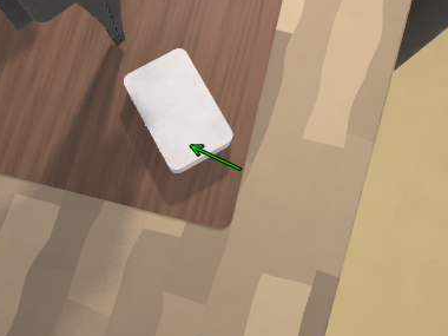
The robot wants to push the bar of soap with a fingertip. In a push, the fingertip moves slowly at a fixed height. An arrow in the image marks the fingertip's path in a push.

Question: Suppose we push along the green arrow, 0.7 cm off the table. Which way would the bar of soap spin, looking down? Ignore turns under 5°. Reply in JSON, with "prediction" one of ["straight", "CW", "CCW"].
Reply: {"prediction": "CW"}
